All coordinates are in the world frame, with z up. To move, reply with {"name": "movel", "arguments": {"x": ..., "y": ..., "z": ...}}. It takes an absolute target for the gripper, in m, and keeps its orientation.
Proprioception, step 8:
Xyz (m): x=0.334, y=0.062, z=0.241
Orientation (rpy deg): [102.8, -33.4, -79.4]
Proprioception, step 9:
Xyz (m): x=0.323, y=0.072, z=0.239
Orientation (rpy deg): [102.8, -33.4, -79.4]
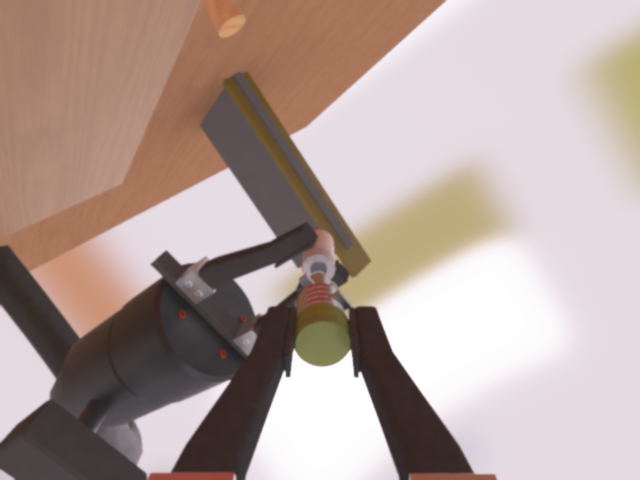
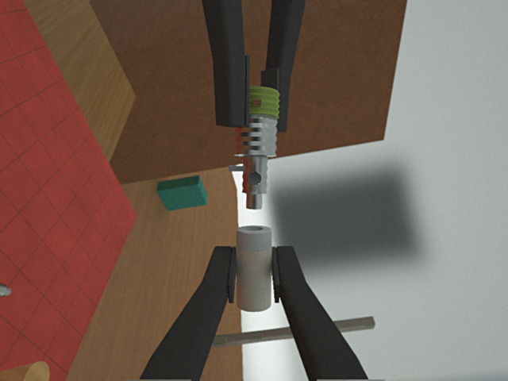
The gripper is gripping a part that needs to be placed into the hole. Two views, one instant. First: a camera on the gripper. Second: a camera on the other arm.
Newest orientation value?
[102.8, -33.4, -79.4]

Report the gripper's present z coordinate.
0.239

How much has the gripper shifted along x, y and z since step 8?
x=-0.011, y=0.010, z=-0.002
